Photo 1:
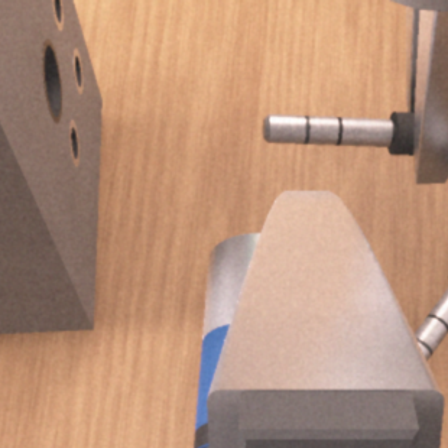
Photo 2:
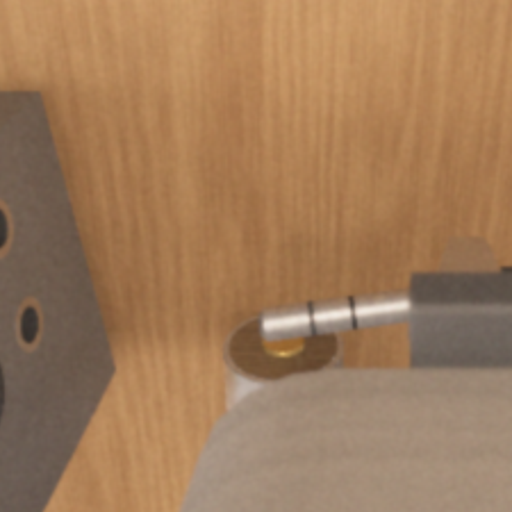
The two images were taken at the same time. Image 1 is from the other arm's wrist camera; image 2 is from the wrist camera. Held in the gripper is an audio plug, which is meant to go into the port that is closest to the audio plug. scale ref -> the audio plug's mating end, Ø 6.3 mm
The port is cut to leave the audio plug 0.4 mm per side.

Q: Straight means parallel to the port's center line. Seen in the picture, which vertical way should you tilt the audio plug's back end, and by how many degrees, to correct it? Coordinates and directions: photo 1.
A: Up, 5°

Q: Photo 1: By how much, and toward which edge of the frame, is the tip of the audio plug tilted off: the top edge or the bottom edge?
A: 5° toward the top edge

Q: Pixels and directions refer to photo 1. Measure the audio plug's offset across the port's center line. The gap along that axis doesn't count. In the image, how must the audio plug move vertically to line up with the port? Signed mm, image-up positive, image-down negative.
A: -1.3 mm

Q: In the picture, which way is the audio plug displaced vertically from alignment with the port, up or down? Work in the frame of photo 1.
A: Up

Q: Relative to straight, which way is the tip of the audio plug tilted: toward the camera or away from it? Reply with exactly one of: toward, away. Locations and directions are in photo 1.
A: toward

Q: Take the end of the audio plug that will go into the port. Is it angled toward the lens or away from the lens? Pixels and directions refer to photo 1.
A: Toward the lens
